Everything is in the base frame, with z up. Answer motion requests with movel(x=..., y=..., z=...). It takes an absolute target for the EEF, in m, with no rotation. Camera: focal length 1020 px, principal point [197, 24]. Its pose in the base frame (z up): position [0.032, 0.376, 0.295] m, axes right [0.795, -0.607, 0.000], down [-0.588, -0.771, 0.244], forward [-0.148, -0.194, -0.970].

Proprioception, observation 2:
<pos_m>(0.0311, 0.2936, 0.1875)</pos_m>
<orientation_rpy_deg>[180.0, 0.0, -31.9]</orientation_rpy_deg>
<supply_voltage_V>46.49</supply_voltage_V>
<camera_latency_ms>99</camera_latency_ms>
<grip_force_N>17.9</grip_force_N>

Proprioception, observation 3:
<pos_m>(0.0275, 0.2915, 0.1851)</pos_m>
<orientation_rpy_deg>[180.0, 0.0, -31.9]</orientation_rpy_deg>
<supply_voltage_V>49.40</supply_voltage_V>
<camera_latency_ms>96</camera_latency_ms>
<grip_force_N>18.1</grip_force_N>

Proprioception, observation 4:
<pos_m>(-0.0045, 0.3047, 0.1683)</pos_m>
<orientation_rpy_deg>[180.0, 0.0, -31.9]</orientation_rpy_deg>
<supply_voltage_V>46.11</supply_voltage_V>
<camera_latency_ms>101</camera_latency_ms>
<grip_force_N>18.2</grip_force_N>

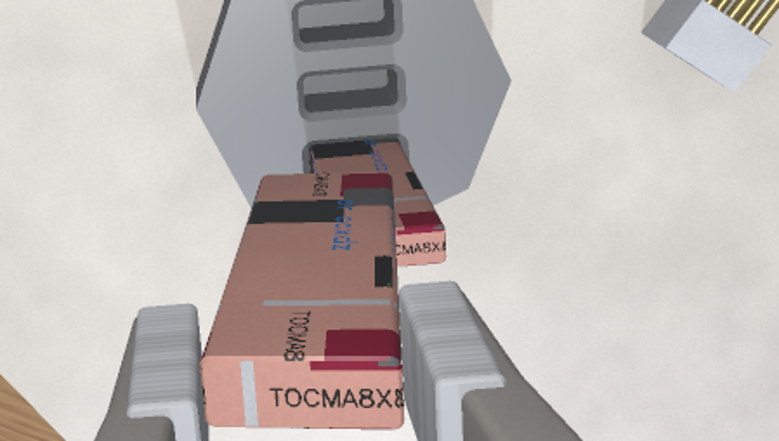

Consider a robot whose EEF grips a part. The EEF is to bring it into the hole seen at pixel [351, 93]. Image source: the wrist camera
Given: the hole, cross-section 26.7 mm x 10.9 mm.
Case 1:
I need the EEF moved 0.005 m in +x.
movel(x=0.0005, y=0.3047, z=0.1683)

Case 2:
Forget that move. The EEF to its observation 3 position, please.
movel(x=0.0275, y=0.2915, z=0.1851)
